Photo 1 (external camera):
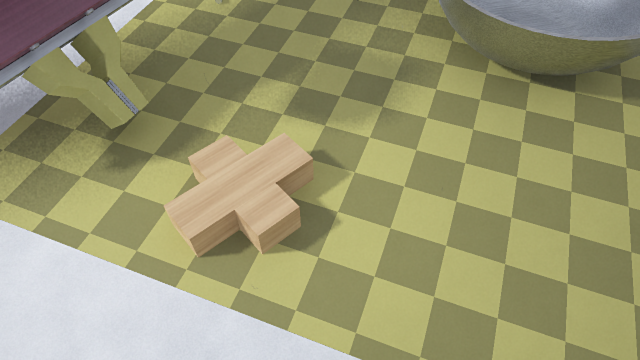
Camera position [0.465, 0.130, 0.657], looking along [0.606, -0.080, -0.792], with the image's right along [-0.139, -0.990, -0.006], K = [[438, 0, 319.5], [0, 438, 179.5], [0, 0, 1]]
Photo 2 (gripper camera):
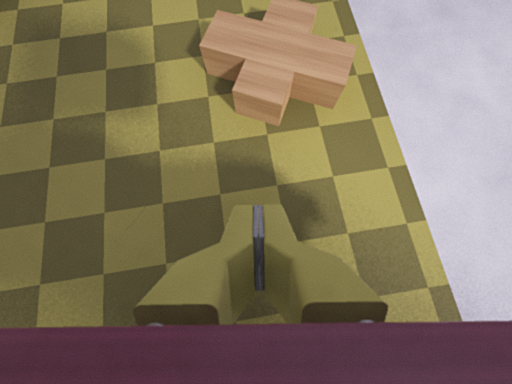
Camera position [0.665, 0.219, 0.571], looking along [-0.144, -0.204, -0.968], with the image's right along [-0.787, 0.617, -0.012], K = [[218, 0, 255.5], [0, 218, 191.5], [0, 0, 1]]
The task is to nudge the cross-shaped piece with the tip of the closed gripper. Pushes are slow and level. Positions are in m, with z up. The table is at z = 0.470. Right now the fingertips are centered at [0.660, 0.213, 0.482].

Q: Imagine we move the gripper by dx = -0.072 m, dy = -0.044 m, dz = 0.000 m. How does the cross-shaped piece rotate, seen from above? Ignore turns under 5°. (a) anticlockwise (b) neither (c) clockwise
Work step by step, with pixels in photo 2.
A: The push goes from [258, 228] to [316, 67].
In photo 2, it goes mostly up.
The center of mass is at [276, 60]. Projected to the push's height, it's at [276, 55].
The push's line passes right of the center of mass.
Pushing up, right of the center of mass, turns it counterclockwise.
Answer: a

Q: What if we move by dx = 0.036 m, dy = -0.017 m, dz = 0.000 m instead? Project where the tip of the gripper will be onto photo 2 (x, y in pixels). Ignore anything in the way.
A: [159, 251]
